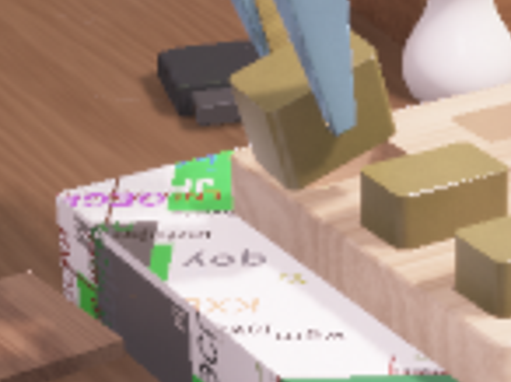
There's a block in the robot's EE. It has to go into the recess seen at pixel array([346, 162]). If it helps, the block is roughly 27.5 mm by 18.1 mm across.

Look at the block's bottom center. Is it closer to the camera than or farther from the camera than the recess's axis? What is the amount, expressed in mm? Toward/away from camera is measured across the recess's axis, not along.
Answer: Closer, 19.5 mm
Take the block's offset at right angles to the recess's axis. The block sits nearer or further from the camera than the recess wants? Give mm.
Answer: Nearer, 19.5 mm.
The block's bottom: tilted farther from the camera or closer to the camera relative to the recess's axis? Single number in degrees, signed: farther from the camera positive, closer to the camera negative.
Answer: +14.5
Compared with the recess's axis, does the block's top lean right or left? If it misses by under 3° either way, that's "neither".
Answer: Left
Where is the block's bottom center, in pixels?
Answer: [325, 145]
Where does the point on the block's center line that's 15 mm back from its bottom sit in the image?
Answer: [309, 89]
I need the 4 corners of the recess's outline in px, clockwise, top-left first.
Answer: [269, 161], [379, 134], [423, 162], [311, 191]
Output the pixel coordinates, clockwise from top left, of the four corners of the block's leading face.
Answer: [250, 157], [356, 97], [401, 132], [293, 195]
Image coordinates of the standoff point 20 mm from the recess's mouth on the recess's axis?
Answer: [343, 77]
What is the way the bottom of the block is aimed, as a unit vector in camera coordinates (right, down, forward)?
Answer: [0.20, 0.70, 0.69]
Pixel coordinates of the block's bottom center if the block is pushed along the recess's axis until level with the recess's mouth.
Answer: [327, 198]
